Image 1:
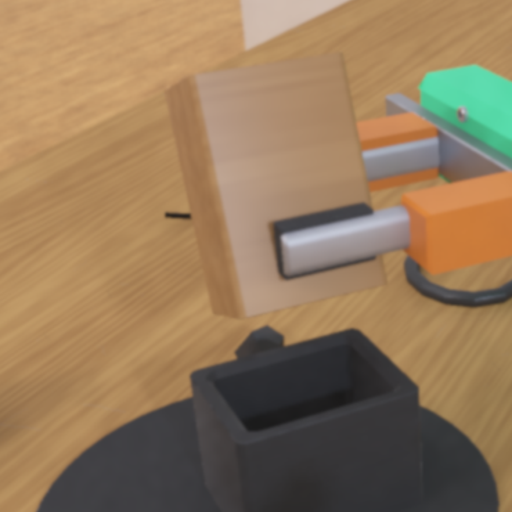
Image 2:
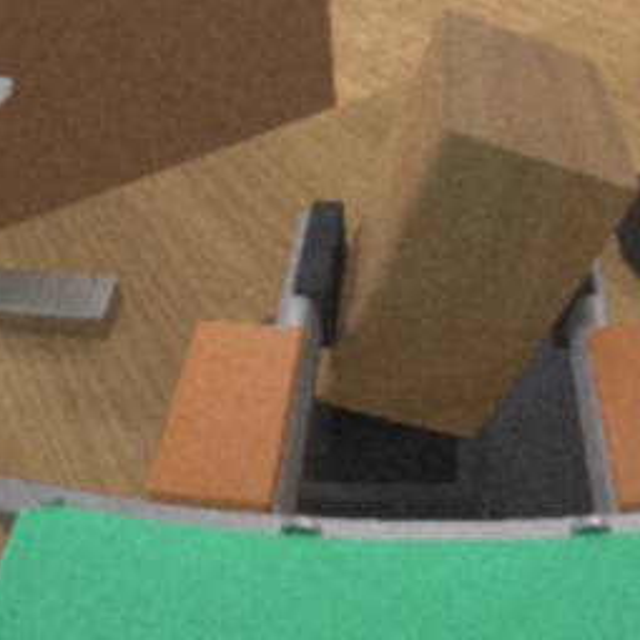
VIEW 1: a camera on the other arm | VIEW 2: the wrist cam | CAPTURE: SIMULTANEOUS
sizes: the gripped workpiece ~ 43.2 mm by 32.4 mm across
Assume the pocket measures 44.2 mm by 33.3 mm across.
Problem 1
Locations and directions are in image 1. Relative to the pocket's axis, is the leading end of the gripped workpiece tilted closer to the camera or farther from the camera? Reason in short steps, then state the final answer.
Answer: If it were straight, the gripped workpiece would be seen about 63° from end-on
It's seen about 84° from end-on
Its upper end leans 84 - 63 = 21° farther from the camera, so its leading end points closer to the camera
=> closer
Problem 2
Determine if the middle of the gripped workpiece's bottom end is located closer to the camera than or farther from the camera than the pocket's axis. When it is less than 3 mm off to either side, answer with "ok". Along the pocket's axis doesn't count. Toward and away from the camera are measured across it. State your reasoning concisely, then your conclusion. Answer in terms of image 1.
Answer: Image 1: leading end at (298,299), pocket at (302,380)
Image 2: leading end at (401,340), pocket at (385,401)
Let g be the gap along the axis, d the offset away from image 1's camera, and s the offset to the right in image 1
s ≈ 1.0 mm
In image 1 it looks 22.8 mm out along the axis: 0.86 g + 0.51 d = 22.8
In image 2 it looks 4.2 mm across the axis (right is positive): 0.91 d - 0.42 s = 4.2
Solving: g = 23.5 mm, d = 5.1 mm
=> farther
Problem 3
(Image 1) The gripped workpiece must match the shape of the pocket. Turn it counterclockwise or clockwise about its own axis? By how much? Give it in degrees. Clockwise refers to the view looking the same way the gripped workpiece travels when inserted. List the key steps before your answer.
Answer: Across its leading end, its midline runs from (224,316) to (369,282)
Matched to the pocket, that would run from (225,316) to (368,282)
So it's rolled about 1° clockwise
=> 1 degree counterclockwise
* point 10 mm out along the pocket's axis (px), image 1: (299,349)
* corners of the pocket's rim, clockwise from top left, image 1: (209,374), (348,337), (397,386), (250,429)
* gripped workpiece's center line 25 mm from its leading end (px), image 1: (280,211)
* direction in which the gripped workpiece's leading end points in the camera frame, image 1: [0.19, 0.97, 0.14]
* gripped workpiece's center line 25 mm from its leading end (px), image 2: (446,256)
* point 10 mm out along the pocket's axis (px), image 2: (383,373)
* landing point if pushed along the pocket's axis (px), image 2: (404,410)
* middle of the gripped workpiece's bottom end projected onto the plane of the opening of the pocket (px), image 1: (305,371)
